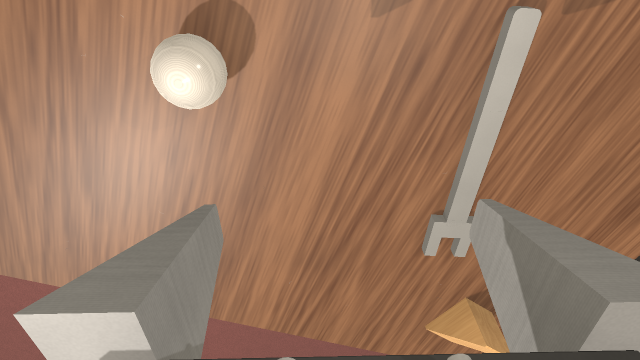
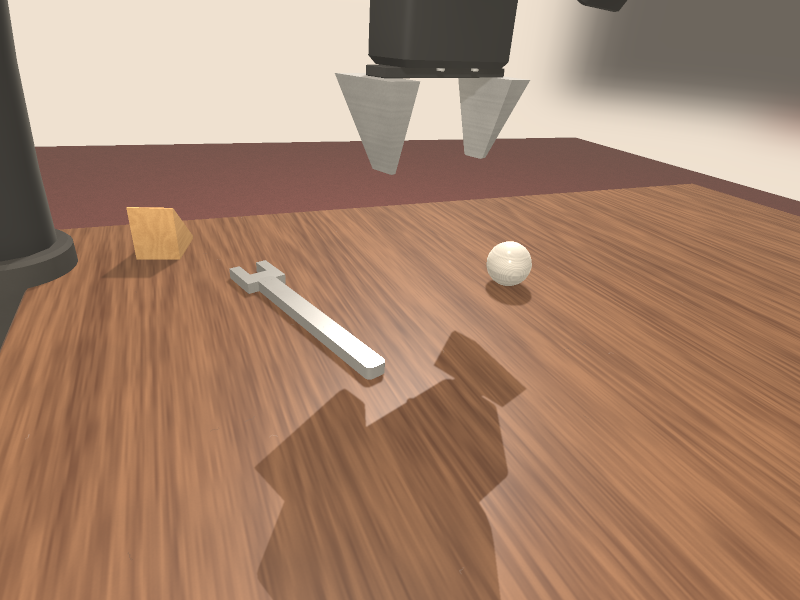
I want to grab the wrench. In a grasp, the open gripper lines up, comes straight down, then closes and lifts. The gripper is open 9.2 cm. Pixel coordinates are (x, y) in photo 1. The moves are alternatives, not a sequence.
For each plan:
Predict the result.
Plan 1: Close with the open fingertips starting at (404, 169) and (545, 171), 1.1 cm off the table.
The fingers miss it, and close on air.
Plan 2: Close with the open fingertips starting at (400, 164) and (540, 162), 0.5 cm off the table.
It's held firmly, and lifts cleanly.
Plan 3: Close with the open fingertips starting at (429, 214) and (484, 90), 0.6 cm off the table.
A finger hits the wrench on the way in.
